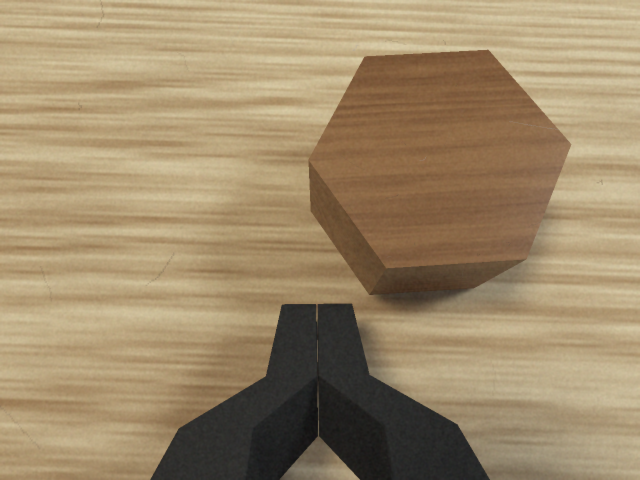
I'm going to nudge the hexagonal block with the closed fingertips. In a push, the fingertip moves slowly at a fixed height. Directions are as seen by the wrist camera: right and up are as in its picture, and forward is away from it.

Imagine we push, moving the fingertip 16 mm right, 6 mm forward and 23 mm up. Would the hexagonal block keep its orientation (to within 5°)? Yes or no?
Yes

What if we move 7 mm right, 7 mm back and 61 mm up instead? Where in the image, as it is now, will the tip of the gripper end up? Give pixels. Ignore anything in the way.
(345, 90)

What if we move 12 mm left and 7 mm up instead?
(271, 305)
